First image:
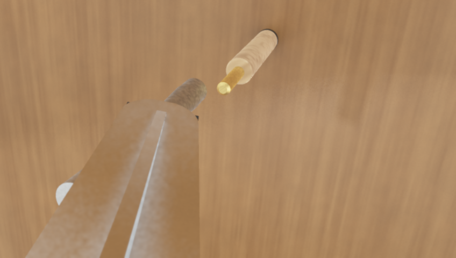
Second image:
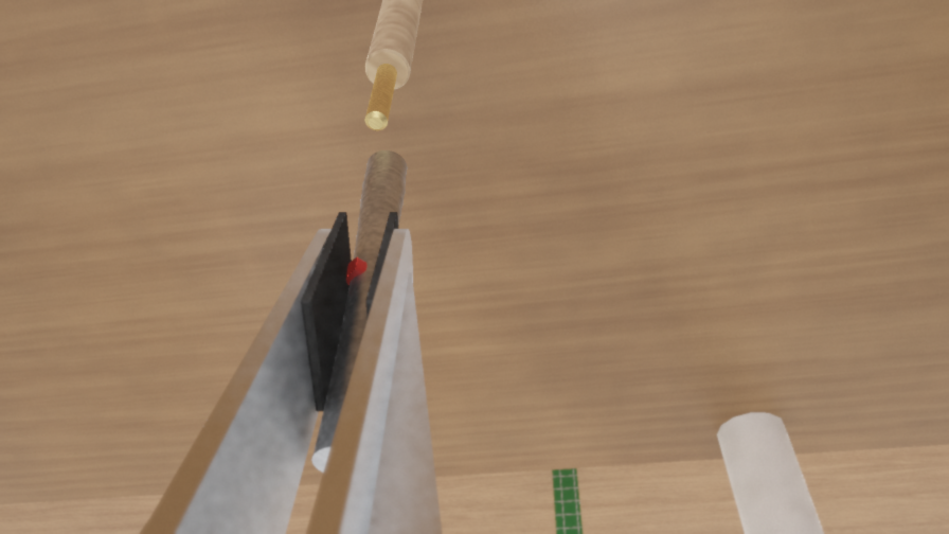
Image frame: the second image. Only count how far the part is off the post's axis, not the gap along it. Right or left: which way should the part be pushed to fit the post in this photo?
It should be pushed to the left.
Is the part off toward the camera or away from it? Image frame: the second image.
away
